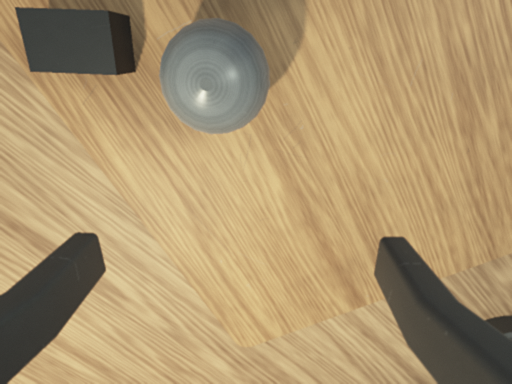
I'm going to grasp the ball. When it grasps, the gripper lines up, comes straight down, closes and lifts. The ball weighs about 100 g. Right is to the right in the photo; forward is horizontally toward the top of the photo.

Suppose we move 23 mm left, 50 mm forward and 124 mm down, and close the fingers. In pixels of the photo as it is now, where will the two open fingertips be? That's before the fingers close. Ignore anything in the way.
[144, 72] and [289, 72]

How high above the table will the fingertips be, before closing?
38 mm

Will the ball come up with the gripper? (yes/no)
yes
